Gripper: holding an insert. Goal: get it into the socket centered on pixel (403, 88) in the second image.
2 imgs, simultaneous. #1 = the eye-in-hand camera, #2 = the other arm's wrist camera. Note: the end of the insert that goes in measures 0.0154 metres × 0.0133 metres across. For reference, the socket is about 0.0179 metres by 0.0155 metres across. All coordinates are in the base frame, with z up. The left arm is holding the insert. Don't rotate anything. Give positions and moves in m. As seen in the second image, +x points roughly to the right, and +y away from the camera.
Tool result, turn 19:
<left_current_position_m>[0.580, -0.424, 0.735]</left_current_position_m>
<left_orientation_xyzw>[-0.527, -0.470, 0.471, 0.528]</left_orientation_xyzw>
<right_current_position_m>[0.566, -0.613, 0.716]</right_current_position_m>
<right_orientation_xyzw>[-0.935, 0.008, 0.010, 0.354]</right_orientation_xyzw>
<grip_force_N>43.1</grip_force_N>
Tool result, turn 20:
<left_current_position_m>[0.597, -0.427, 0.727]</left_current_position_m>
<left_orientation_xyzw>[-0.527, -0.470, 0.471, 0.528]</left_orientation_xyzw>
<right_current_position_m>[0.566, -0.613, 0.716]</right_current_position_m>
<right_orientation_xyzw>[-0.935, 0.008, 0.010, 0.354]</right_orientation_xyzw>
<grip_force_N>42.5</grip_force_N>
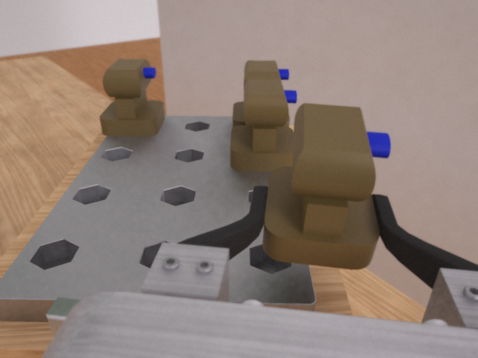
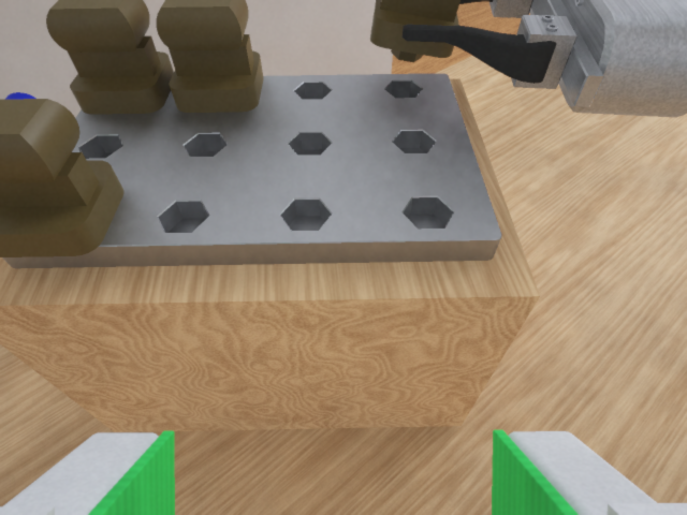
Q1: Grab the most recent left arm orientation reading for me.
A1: [-0.527, -0.470, 0.471, 0.528]

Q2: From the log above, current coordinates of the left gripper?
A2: [0.597, -0.427, 0.727]

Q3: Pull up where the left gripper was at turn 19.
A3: [0.580, -0.424, 0.735]
